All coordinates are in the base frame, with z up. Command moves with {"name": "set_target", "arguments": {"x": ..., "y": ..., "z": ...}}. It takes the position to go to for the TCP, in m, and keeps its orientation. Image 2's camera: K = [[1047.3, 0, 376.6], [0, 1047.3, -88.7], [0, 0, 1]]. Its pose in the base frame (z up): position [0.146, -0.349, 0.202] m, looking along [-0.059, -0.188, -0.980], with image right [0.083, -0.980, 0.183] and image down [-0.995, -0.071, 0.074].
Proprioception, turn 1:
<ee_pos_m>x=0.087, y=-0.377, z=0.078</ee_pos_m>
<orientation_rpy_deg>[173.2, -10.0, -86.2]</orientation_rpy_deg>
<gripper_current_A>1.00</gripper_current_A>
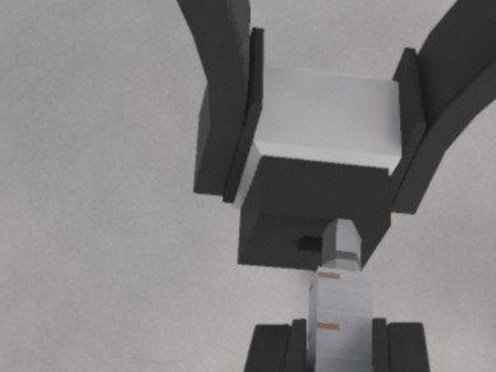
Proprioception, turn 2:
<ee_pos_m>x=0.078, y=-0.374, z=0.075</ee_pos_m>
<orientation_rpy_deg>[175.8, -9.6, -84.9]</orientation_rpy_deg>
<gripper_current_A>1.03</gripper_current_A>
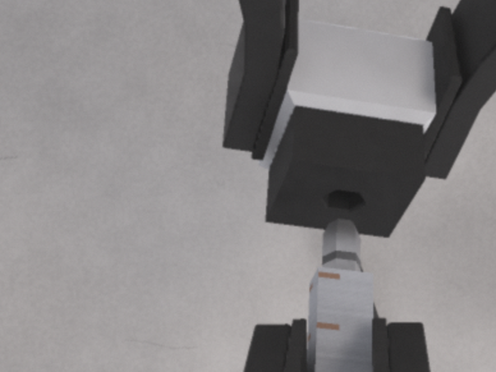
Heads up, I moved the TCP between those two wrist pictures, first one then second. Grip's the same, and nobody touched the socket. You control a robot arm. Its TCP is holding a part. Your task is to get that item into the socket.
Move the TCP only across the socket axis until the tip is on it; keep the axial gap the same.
{"name": "set_target", "arguments": {"x": 0.078, "y": -0.374, "z": 0.075}}

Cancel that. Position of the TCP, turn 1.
x=0.087, y=-0.377, z=0.078
